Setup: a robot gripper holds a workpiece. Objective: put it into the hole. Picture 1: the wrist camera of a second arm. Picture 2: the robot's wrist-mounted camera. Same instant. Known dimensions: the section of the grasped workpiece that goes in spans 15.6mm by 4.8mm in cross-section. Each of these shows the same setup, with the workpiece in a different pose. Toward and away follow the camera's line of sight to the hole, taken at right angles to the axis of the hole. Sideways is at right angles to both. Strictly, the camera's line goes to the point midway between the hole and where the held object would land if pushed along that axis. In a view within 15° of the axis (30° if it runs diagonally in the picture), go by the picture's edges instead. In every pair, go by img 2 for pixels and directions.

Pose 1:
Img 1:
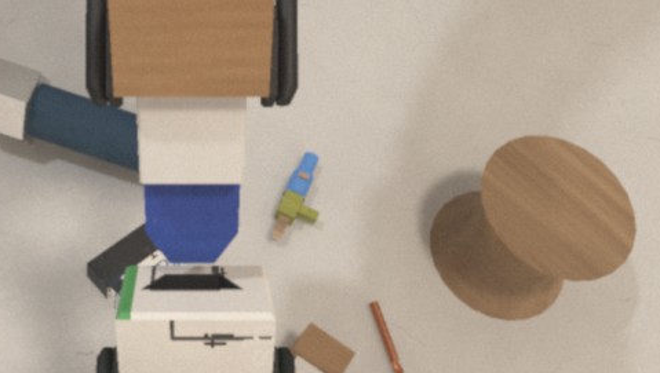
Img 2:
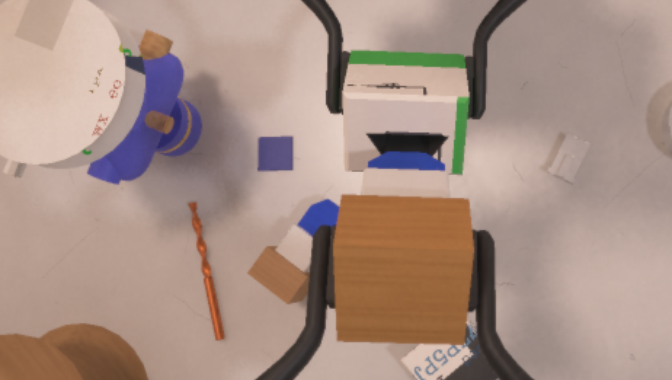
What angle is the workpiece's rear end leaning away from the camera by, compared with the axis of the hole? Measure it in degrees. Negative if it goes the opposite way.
0
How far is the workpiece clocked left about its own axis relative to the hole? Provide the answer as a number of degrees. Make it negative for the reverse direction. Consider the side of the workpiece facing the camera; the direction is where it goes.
0
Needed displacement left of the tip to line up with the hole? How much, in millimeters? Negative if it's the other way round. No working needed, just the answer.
0
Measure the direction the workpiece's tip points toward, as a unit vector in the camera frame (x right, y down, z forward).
[-0.01, -0.57, 0.82]

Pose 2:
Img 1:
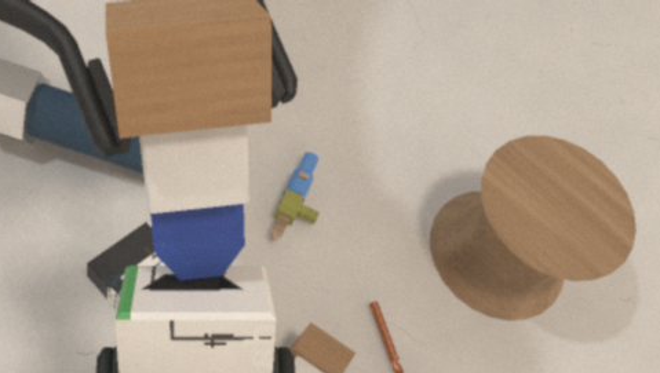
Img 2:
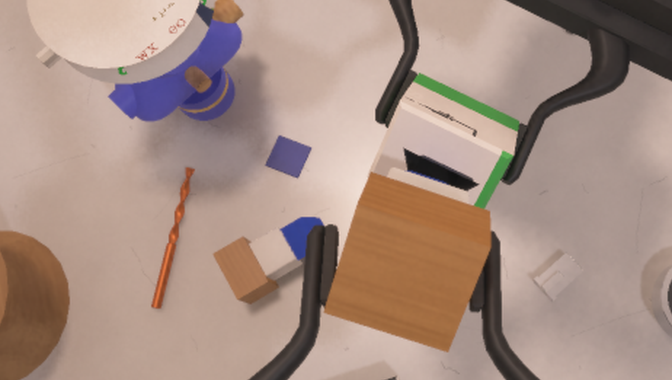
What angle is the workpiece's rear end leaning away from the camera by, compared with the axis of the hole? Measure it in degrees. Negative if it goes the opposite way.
-5
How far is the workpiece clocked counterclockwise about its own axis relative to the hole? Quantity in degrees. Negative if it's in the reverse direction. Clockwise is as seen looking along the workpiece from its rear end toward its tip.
6
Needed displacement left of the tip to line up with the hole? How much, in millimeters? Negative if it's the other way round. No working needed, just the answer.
-2
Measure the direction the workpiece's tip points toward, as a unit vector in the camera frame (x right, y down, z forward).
[0.08, -0.39, 0.92]

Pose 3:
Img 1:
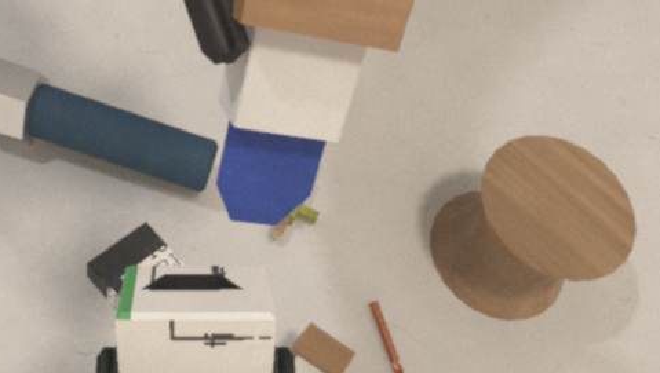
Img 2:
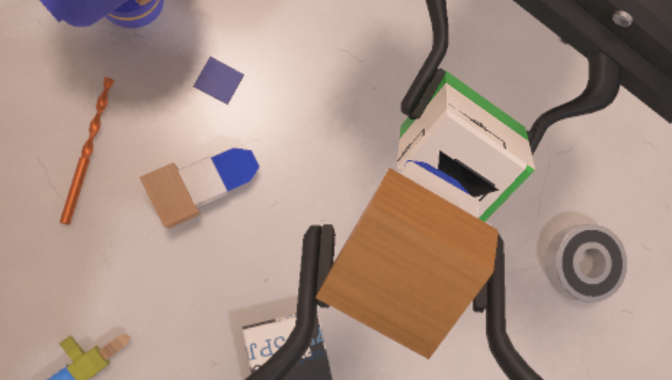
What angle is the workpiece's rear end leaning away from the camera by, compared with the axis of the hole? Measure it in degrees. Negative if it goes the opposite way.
-7
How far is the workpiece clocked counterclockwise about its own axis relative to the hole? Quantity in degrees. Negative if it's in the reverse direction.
8
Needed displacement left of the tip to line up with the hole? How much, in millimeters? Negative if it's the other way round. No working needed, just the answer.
-5
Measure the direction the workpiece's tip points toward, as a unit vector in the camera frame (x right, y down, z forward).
[0.15, -0.43, 0.89]

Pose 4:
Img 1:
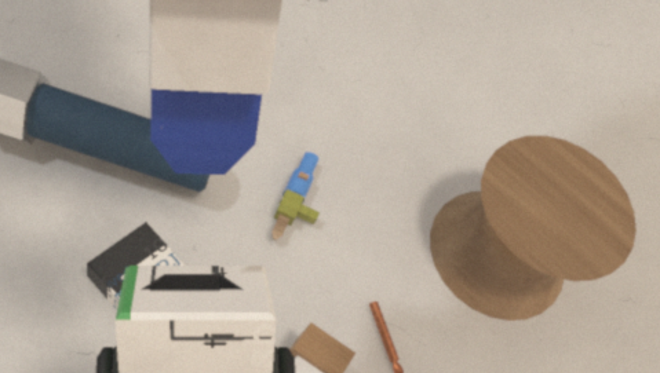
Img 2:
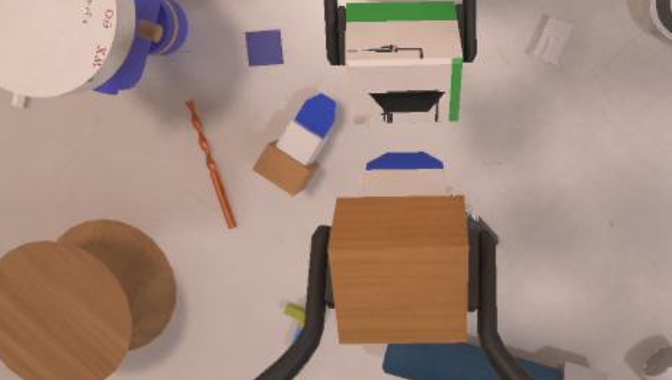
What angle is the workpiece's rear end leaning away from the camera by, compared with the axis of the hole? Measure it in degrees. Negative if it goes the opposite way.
-15
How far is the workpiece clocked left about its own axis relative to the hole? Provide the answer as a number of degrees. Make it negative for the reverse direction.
1
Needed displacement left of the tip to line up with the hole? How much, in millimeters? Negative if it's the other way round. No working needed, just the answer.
-1
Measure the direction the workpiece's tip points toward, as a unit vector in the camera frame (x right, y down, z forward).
[-0.01, -0.57, 0.82]
